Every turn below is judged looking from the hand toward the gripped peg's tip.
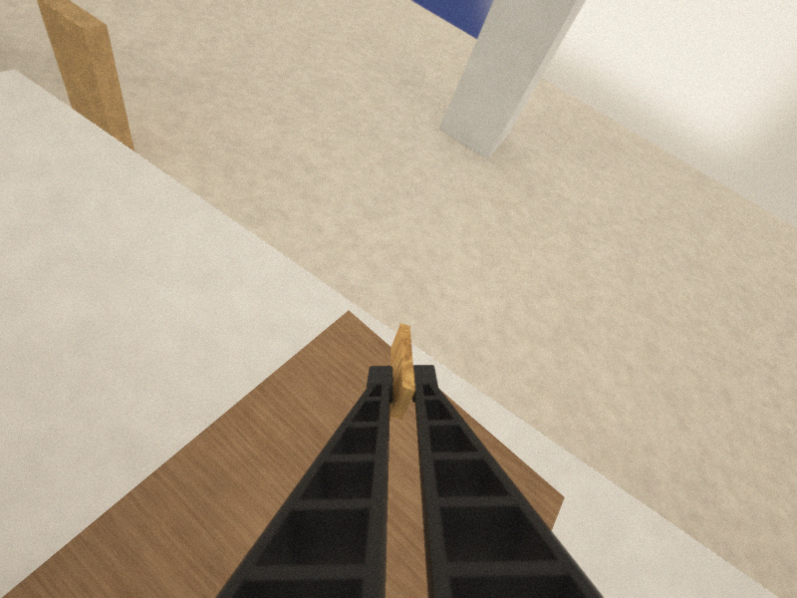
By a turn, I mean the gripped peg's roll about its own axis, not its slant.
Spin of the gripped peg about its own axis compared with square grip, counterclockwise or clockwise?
Clockwise
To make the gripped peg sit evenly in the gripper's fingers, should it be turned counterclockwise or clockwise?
Counterclockwise
